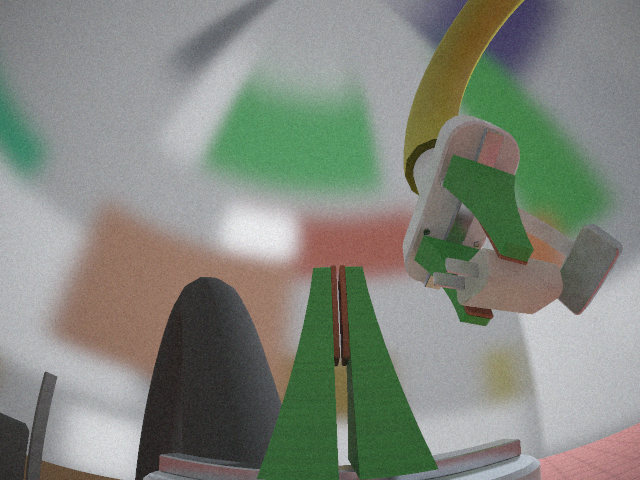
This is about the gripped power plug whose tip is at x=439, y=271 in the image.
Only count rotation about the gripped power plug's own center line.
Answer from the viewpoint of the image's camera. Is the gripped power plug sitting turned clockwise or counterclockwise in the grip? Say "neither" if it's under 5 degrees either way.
clockwise
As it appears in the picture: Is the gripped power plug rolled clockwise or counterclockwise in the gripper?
clockwise
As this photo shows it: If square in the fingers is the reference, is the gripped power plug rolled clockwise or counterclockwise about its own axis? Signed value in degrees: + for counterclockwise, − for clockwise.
-24
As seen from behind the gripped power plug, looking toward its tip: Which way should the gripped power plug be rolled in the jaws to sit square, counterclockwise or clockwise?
clockwise
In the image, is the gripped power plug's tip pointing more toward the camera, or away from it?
toward
